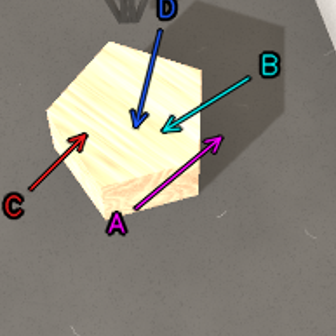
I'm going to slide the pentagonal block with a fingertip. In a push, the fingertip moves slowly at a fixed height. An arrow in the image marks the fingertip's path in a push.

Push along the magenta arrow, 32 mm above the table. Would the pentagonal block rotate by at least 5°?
Yes
